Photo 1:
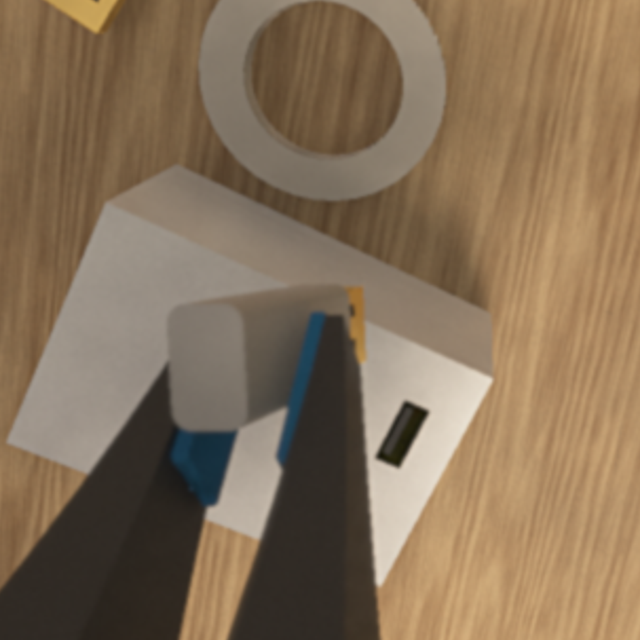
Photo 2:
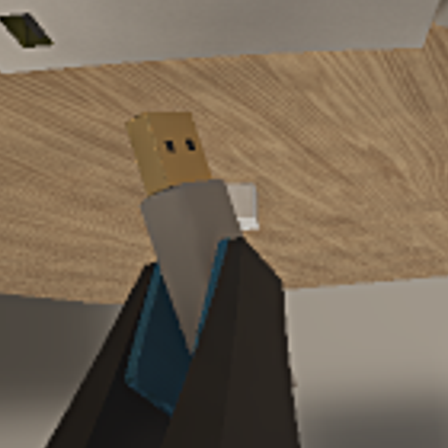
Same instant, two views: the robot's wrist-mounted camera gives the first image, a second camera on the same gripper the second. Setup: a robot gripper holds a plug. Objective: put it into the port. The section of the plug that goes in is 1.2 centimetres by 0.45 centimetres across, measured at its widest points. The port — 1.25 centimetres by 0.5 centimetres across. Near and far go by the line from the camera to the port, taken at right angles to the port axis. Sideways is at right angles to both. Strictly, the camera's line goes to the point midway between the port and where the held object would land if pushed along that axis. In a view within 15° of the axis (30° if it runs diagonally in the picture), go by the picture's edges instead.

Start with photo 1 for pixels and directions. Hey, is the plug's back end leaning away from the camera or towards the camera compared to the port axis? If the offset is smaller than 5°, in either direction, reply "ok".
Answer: towards
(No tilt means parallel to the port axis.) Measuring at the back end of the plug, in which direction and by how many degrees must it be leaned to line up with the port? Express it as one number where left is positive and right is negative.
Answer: -15°
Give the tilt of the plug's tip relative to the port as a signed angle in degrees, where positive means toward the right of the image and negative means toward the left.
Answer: +15°
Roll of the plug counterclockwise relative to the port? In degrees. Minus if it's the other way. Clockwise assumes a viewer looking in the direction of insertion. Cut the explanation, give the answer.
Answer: 30
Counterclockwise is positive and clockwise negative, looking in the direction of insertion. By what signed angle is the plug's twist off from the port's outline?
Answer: +30°
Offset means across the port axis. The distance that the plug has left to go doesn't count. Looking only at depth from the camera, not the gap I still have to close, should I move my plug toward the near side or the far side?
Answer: Toward the far side.
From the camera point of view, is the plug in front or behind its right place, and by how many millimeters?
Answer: In front, 20.5 mm
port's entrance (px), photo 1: (402, 434)
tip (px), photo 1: (351, 324)
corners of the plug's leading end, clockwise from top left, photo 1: (335, 286), (363, 285), (366, 361), (339, 361)
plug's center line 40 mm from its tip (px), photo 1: (232, 360)
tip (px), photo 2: (158, 116)
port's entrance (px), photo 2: (26, 31)
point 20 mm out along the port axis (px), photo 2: (20, 173)
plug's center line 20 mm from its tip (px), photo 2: (198, 240)
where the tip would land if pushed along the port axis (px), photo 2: (159, 63)
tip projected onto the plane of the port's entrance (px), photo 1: (358, 307)
